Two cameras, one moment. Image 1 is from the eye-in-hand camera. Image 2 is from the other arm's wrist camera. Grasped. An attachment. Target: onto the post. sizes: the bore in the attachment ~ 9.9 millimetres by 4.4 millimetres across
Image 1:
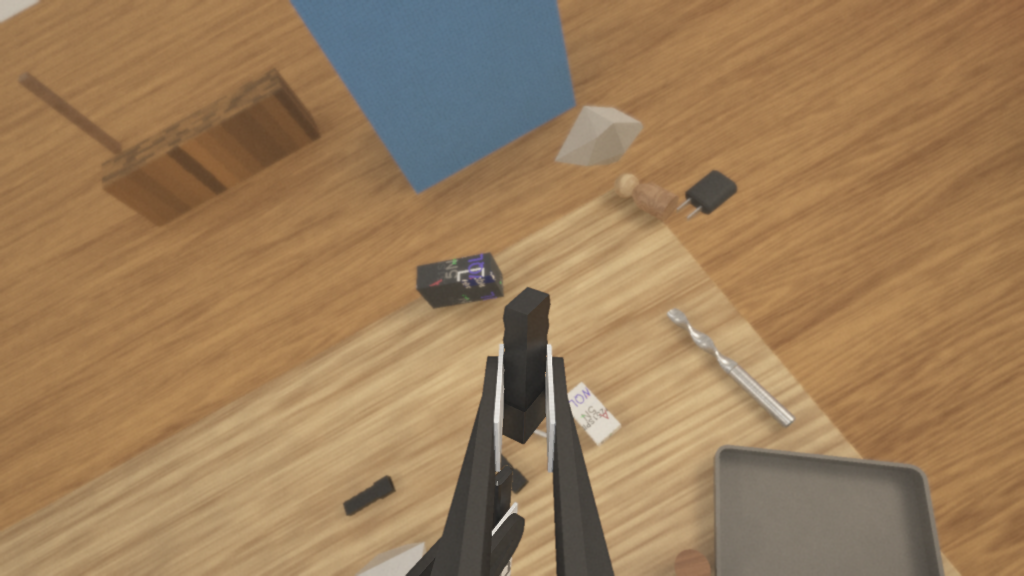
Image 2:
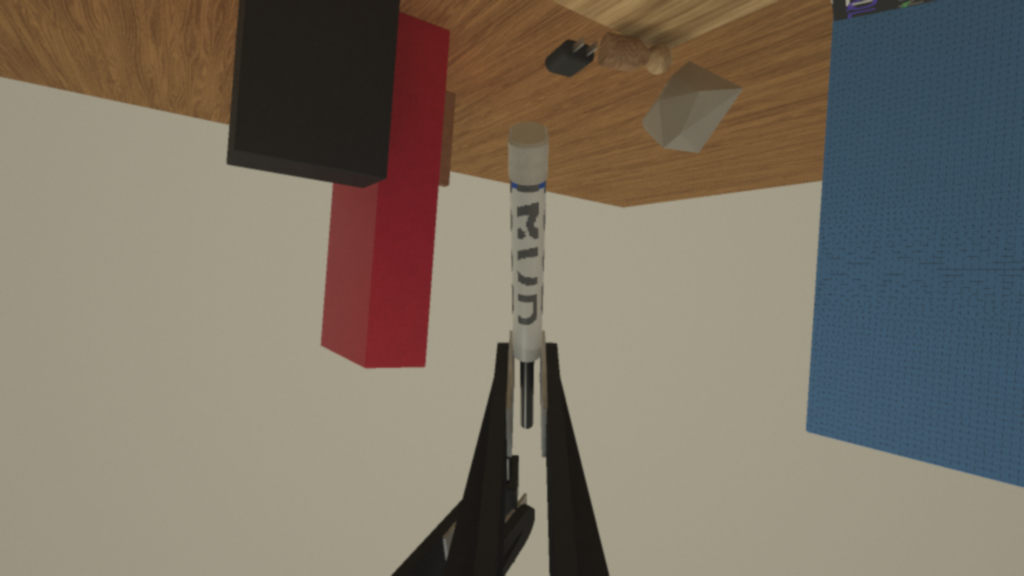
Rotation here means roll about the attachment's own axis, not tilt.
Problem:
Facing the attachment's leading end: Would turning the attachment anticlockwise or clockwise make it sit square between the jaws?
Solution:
clockwise
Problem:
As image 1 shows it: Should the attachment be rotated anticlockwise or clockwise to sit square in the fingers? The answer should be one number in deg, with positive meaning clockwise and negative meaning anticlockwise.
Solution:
-30.3
